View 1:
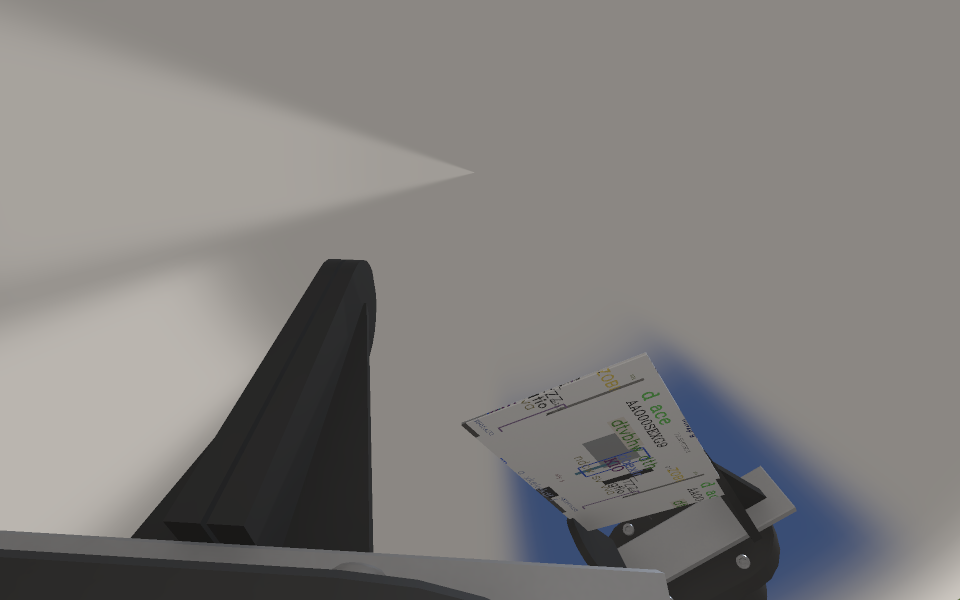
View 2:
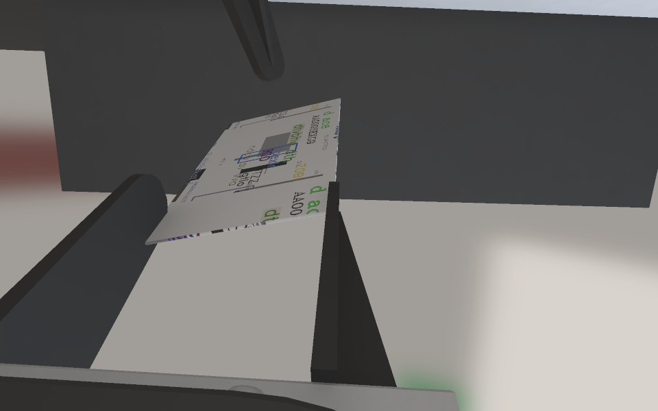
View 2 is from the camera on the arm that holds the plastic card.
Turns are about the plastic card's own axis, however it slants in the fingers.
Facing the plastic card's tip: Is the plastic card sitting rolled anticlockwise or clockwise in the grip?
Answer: Clockwise
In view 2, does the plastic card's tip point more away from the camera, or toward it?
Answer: Away
